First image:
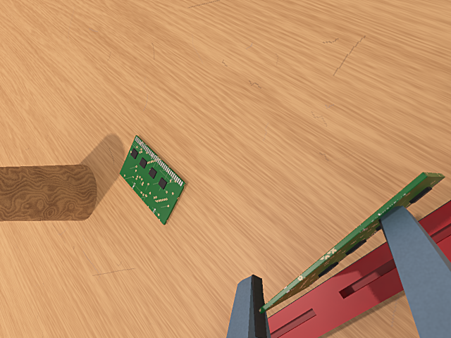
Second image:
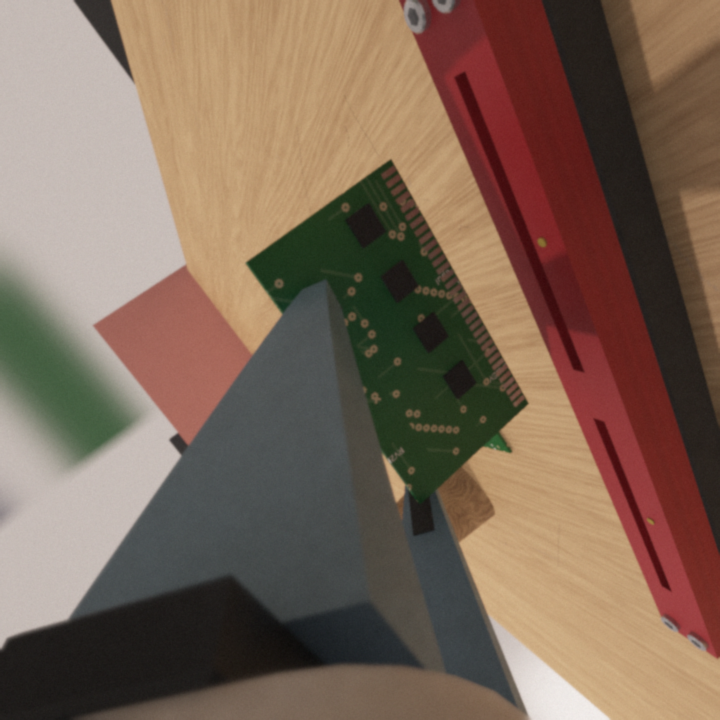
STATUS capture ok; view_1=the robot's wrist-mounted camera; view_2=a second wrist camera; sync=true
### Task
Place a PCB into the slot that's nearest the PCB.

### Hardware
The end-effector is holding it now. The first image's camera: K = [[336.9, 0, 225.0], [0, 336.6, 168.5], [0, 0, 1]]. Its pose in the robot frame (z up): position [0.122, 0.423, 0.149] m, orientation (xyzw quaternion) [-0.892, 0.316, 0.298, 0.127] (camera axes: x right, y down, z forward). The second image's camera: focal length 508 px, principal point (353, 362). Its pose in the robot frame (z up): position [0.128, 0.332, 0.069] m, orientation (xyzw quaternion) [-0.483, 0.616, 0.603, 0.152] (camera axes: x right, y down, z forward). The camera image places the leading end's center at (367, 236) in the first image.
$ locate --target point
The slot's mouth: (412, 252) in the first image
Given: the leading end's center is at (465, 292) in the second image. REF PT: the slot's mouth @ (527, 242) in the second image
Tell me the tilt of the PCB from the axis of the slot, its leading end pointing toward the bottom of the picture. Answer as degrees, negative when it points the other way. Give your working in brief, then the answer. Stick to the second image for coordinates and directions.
Leading end at (465, 292)
30 mm back along its center line: (369, 372)
If it were straight, that would be at (367, 369)
The difference has a component of 3.1 px toward the bottom of the picture
At about 4.53 px/mm, that's 3.1 / 4.53 = 0.7 mm
Its back end leans asin(0.7 / 30) = 1° that way, so its leading end points toward the top of the picture
Answer: -1
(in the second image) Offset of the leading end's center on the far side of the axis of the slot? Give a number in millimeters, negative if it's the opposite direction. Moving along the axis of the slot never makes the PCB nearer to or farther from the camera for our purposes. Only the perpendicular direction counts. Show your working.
The second image: leading end at (465, 292), slot at (527, 242)
The first image: leading end at (367, 236), slot at (412, 252)
Let g be the gap along the axis, d the offset away from the second image's camera, and s the offset downward in the second image
s ≈ 0.4 mm
In the second image it looks 17.3 mm out along the axis: 0.81 g + 0.58 d = 17.3
In the first image it looks -14.0 mm across the axis (down is positive): -0.96 d + 0.27 s = -14.0
Solving: g = 10.8 mm, d = 14.7 mm
Answer: 14.7
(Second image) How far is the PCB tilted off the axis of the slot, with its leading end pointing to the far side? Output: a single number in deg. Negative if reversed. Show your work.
Leading end at (465, 292)
30 mm back along its center line: (369, 372)
If it were straight, that would be at (367, 369)
The difference has a component of 0.4 px to the far side
At about 1.08 px/mm, that's 0.4 / 1.08 = 0.4 mm
Its back end leans asin(0.4 / 30) = 1° that way, so its leading end points to the near side
Answer: -1
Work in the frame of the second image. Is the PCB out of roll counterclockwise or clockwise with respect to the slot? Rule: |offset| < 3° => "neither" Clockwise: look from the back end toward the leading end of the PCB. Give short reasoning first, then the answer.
Across its leading end, its midline runs from (393, 164) to (525, 398)
Matched to the slot, that would run from (398, 162) to (518, 396)
So it's rolled about 4° counterclockwise
Answer: counterclockwise
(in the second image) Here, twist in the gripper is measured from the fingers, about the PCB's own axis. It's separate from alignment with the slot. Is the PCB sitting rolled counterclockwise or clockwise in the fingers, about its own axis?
counterclockwise
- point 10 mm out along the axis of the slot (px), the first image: (407, 256)
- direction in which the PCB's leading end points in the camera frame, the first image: [0.63, 0.02, 0.78]
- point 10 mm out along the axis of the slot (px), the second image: (493, 268)
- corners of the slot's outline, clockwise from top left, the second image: (453, 77), (465, 71), (585, 372), (573, 369)
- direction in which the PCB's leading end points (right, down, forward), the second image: [0.76, -0.62, 0.22]
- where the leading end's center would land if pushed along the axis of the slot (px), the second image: (497, 267)
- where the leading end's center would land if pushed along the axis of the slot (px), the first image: (375, 233)
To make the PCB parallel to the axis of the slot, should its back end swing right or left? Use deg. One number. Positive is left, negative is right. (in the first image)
-1
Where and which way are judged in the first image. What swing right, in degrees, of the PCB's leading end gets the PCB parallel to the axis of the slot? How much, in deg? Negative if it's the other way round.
-1
